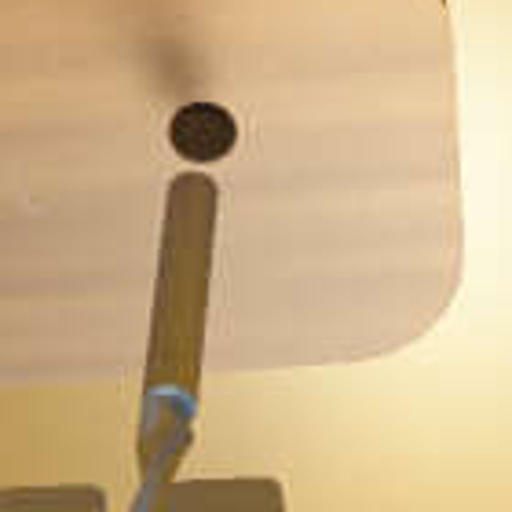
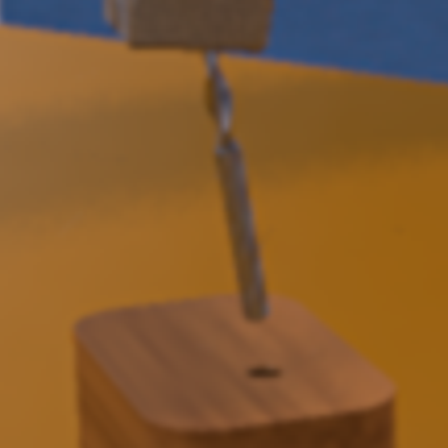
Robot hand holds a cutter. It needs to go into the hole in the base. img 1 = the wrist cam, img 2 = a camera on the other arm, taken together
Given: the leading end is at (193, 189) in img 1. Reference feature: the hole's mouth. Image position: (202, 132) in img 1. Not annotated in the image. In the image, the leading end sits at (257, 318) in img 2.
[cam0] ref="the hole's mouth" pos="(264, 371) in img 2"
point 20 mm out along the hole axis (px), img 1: (199, 271)
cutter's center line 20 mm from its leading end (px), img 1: (172, 375)
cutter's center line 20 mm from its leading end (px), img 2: (231, 172)
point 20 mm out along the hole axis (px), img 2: (260, 226)
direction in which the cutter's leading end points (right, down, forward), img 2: [0.20, 0.94, 0.27]
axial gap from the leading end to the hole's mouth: 7 mm
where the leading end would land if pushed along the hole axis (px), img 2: (259, 370)
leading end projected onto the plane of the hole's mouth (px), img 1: (194, 140)
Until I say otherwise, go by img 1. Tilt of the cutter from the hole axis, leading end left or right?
right
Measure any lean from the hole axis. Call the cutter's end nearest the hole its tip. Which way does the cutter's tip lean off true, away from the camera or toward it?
Toward
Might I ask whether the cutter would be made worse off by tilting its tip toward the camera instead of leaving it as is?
Yes
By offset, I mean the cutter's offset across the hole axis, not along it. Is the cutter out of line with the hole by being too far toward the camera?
No
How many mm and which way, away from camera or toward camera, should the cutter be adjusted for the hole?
1 mm toward the camera.
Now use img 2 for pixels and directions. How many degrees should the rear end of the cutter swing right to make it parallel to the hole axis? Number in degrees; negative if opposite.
8
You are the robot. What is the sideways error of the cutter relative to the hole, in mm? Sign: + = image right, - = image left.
-1 mm
